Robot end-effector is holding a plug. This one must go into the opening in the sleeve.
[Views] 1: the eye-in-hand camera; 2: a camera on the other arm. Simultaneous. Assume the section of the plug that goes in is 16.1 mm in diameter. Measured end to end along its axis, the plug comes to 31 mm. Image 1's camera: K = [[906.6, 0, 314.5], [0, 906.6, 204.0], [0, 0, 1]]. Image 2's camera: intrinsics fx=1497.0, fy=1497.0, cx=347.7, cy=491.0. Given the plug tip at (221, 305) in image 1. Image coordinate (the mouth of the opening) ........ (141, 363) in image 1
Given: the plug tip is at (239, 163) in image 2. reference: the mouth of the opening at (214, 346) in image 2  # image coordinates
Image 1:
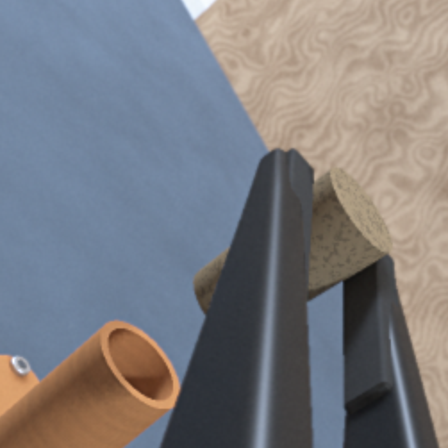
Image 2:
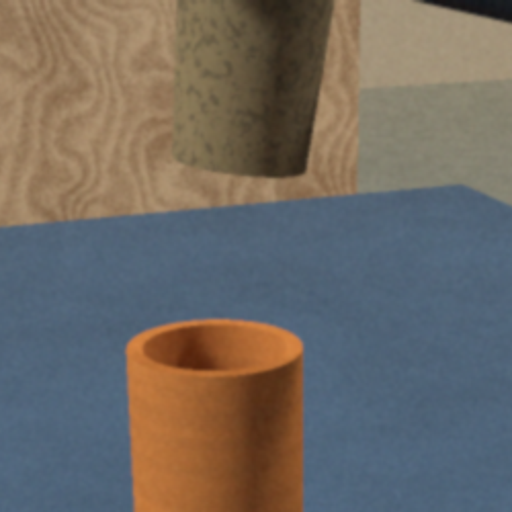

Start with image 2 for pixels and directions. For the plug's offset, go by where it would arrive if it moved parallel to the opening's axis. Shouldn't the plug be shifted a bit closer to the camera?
No

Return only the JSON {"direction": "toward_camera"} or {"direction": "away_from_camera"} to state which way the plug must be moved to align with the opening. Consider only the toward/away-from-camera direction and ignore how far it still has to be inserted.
{"direction": "away_from_camera"}

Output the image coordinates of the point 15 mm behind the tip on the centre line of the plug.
(253, 18)

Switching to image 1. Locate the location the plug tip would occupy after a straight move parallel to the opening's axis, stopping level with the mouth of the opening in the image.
(139, 374)

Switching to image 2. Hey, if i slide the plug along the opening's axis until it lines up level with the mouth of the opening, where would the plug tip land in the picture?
(242, 348)

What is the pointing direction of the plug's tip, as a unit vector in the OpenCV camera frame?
[-0.12, 0.92, 0.37]

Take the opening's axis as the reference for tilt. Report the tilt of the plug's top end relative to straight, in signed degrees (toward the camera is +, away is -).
-2.1°

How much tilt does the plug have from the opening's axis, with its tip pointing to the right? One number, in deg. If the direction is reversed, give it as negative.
-6.6

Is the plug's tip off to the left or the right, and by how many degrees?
The left, 6.6°

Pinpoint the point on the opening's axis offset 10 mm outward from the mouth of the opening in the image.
(212, 260)

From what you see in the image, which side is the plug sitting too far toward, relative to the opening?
The right

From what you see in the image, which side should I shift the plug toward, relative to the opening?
The left

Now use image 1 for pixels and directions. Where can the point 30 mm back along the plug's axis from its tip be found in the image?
(355, 213)
